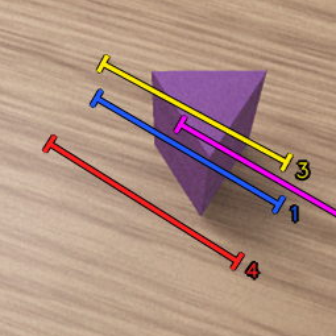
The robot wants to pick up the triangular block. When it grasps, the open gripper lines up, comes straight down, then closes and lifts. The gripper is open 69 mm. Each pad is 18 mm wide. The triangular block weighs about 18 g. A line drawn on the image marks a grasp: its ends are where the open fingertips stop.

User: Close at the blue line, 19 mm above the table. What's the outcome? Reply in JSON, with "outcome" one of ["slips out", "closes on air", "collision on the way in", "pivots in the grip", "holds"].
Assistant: {"outcome": "holds"}
